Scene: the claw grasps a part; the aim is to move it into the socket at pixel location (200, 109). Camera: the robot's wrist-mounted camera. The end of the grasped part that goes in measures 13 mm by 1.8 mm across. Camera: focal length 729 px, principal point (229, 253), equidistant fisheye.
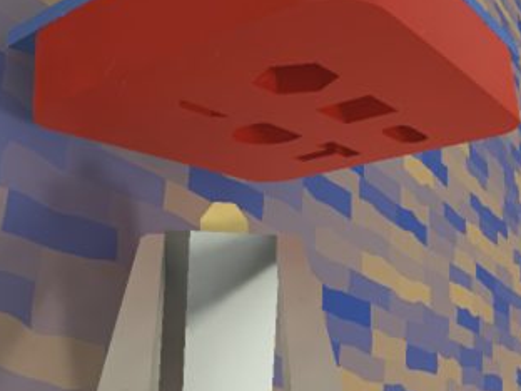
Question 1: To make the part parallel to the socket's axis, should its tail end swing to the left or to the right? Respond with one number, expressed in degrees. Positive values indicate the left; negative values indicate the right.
-5
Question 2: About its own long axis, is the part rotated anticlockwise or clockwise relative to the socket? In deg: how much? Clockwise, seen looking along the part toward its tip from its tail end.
anticlockwise, 20°
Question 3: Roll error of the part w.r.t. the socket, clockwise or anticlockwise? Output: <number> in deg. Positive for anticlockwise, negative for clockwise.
20
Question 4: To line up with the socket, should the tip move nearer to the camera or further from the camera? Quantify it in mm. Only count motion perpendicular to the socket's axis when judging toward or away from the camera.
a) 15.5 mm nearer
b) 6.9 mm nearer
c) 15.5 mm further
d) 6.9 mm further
a
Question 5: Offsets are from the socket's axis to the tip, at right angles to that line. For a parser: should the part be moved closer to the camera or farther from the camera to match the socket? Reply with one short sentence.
It should be moved closer to the camera.
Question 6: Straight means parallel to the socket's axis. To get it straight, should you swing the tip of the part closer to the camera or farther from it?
farther
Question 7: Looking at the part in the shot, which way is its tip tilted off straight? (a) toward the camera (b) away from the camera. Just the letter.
a
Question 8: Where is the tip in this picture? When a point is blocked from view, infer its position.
(223, 202)
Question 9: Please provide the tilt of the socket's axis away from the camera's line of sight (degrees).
70°
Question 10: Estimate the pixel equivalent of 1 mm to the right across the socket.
4.5
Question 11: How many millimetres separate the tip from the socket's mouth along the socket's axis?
17.8 mm
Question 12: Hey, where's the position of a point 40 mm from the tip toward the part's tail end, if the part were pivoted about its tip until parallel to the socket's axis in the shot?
(231, 374)
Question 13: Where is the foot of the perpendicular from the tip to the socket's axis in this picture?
(203, 188)
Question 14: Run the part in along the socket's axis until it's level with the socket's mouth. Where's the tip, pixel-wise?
(220, 130)
